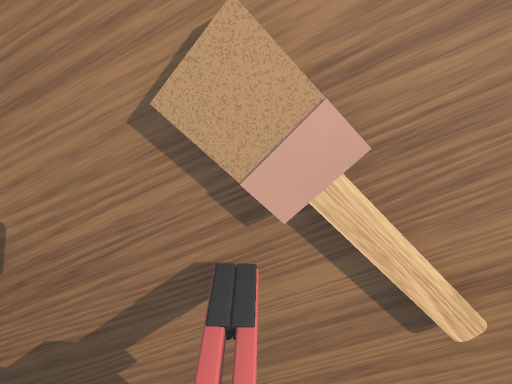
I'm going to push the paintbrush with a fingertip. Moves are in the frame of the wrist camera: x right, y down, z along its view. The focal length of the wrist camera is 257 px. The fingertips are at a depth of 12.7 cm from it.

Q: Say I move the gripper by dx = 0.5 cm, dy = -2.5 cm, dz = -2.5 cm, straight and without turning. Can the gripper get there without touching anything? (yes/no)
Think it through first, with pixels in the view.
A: Path of the gripper's tip: [236, 271] to [245, 228]
Height above the table: 0.8 cm to 2.2 cm
Nothing is in the way.
Answer: yes

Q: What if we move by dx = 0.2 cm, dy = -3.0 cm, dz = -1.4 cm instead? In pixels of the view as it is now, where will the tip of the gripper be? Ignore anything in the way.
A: [240, 214]

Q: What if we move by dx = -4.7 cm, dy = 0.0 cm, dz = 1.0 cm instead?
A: [150, 266]
